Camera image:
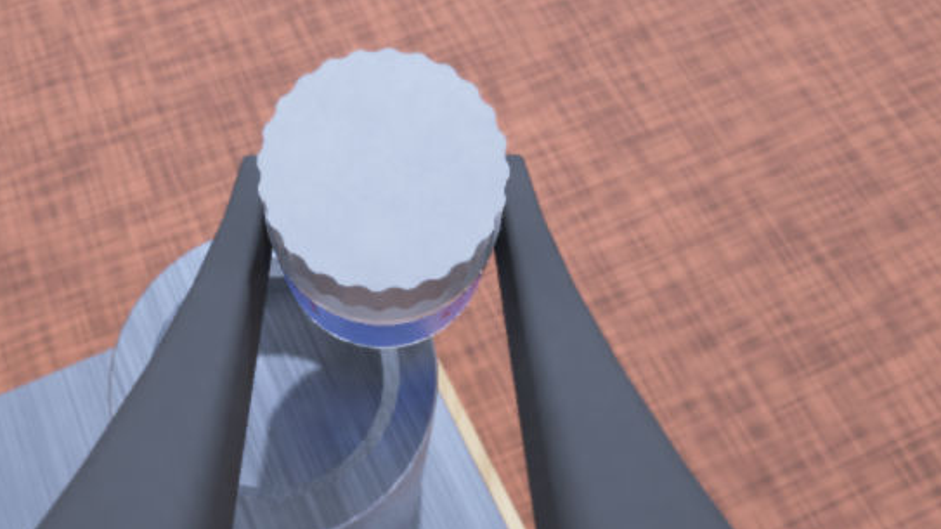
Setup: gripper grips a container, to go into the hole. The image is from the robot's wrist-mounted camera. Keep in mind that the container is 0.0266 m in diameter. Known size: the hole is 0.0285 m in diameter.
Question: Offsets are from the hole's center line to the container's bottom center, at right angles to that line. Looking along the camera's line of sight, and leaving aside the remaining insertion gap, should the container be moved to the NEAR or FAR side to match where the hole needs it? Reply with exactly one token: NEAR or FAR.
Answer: NEAR
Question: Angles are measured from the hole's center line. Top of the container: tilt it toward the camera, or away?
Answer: Away
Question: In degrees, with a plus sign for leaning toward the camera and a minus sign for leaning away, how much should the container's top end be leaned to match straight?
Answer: -13°
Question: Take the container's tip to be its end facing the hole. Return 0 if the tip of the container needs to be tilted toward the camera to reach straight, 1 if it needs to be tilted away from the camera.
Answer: 0
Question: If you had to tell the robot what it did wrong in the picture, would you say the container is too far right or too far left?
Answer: I'd say it's too far right.
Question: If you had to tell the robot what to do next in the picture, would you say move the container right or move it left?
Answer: I'd say move it left.
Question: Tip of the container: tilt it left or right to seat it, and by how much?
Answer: Left by 2°
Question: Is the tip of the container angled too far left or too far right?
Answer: Too far right
